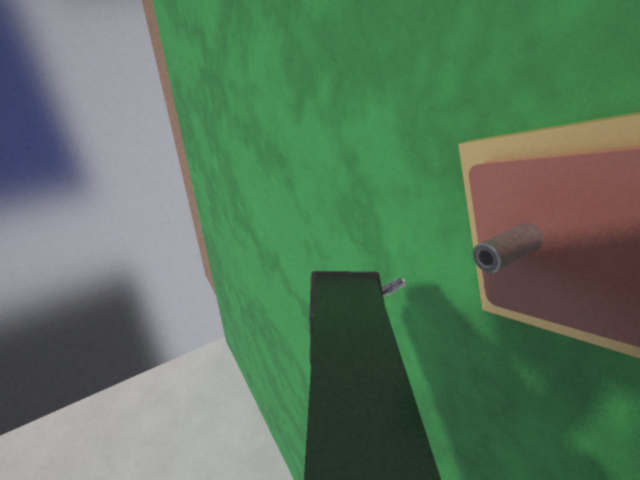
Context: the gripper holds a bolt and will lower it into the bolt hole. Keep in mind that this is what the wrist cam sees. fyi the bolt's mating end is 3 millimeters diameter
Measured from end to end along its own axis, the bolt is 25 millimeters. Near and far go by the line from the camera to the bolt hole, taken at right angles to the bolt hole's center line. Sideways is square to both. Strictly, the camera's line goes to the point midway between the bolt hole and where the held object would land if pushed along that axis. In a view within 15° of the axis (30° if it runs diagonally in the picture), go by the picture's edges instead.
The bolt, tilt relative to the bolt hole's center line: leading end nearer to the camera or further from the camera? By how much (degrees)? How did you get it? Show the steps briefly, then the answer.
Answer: Leading end at (401,282)
10 mm back along its center line: (377,294)
If it were straight, that would be at (375,294)
The difference has a component of 1.3 px nearer to the camera
At about 1.74 px/mm, that's 1.3 / 1.74 = 0.7 mm
Its rear end leans asin(0.7 / 10) = 4° that way, so its leading end points further from the camera
So: Further, 4°

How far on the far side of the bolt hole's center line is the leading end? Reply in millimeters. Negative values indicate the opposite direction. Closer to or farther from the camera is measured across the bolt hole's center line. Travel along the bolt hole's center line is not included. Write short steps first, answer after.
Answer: Leading end at (401,282), bolt hole at (484,258)
Gap along the axis ≈ 3.2 mm
Pushed straight in, it lands at (410,278)
Its miss has a component of 73.6 px further from the camera
Scale that way ≈ 2.51 px/mm
Offset = 73.6 / 2.51 = 29.3 mm
So: +29.3

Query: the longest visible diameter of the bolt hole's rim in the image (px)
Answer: 17 px

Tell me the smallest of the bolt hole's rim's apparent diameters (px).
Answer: 13 px

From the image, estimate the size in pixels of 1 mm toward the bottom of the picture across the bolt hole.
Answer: 4.5

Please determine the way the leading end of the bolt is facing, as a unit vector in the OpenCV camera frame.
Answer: [0.82, -0.31, 0.48]

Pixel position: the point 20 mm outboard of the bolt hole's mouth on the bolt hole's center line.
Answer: (420,291)
